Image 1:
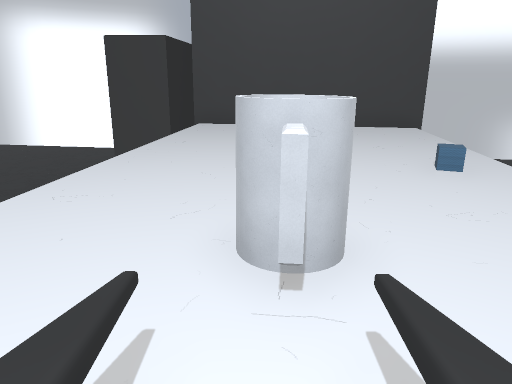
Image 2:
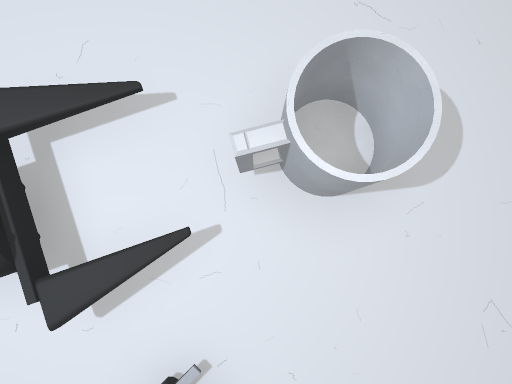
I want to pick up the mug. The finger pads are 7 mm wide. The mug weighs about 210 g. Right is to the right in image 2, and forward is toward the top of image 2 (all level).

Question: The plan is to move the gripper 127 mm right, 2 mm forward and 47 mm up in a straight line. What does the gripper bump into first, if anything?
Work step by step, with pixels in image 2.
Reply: Path of the gripper's tip: [165, 157] to [402, 137]
Height above the table: 34 mm to 81 mm
After 109 mm, a finger hits the mug at [317, 61].
Answer: The mug
